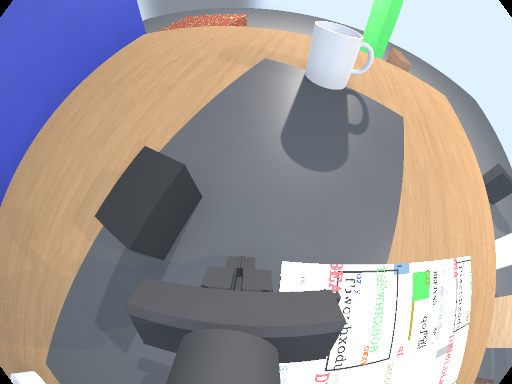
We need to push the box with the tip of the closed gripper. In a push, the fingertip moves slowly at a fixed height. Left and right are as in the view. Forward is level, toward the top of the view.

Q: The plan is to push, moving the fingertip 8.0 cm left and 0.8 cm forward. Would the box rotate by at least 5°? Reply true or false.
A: true
